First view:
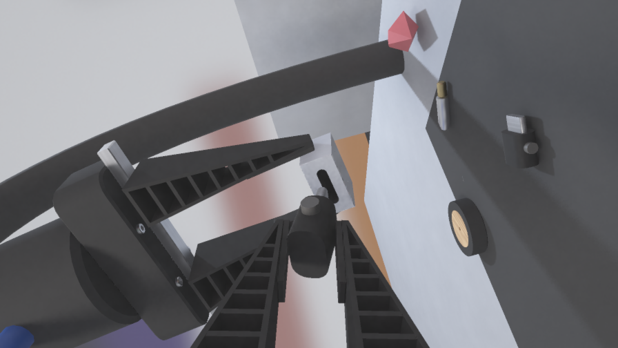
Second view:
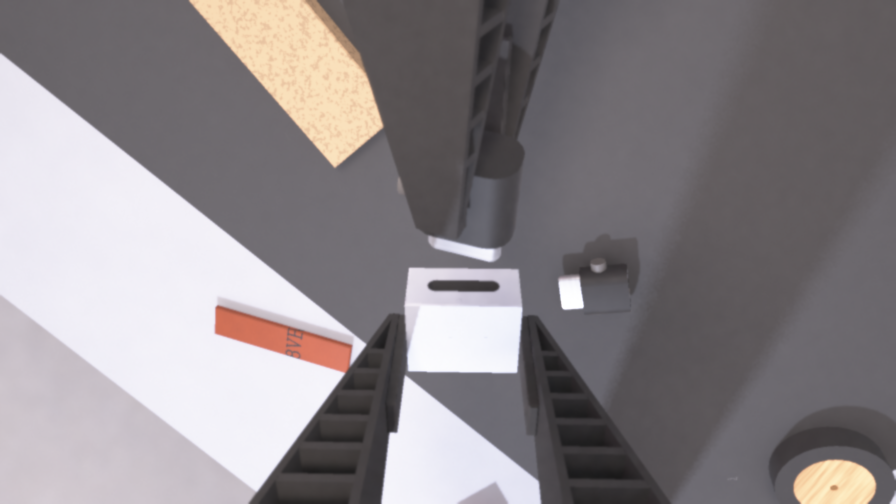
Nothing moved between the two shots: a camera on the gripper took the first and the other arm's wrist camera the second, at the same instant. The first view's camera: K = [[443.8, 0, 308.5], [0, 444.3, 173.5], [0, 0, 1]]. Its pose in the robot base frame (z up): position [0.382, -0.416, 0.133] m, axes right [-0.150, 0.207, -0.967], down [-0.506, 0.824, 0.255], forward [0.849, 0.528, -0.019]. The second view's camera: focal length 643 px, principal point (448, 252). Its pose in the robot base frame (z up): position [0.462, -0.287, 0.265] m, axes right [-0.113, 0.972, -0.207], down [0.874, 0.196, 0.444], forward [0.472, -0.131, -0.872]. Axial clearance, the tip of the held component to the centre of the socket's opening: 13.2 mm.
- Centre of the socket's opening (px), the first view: (327, 186)
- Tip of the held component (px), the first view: (324, 203)
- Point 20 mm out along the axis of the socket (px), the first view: (328, 210)
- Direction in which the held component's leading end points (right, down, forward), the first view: [0.23, -0.55, 0.80]
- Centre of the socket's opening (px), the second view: (463, 285)
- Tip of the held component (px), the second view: (464, 248)
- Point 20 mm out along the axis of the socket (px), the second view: (464, 221)
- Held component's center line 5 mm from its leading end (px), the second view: (464, 235)
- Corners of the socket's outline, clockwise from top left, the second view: (428, 279), (499, 280), (499, 292), (427, 291)
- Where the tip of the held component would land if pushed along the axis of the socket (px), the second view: (463, 290)
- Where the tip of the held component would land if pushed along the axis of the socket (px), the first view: (324, 188)
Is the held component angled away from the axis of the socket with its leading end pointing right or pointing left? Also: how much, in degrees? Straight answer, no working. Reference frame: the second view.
1° left
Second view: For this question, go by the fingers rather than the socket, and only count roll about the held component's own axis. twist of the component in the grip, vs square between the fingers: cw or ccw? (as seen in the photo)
ccw
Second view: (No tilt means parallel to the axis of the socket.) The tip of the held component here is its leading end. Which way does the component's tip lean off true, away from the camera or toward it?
Away
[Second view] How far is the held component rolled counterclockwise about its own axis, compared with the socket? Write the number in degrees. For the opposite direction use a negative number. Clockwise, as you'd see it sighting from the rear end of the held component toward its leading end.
-16
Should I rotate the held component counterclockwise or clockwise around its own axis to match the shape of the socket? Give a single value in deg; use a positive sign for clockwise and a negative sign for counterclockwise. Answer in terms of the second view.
-16
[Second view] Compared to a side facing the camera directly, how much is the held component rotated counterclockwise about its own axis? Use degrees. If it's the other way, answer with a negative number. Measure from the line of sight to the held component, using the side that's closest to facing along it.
-15
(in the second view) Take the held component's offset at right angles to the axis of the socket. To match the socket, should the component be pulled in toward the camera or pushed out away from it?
Pushed out
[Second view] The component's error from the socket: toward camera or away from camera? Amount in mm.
Toward camera, 1.8 mm.
